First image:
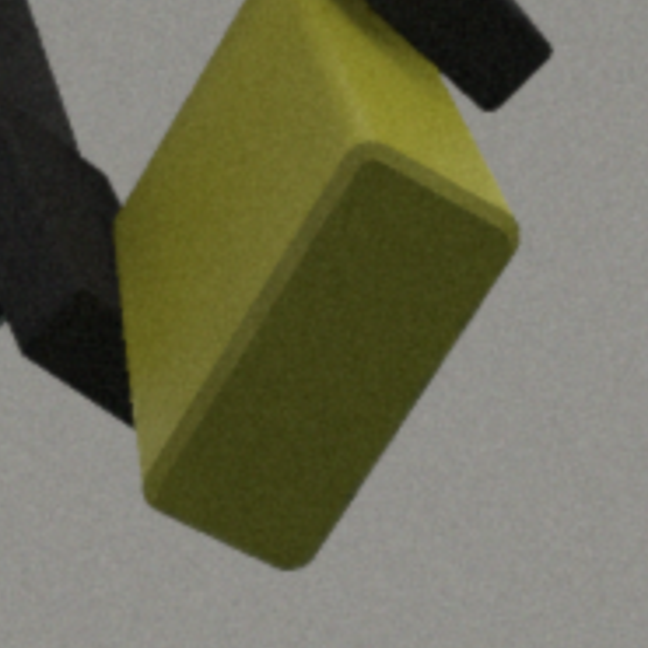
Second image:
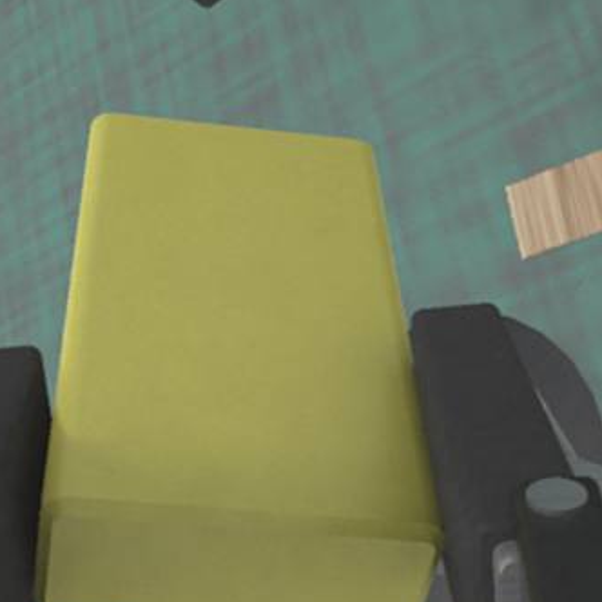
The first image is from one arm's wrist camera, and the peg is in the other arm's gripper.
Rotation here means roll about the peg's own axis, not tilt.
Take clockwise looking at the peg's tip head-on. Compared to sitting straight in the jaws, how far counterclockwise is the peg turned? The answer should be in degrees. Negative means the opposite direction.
+14.0
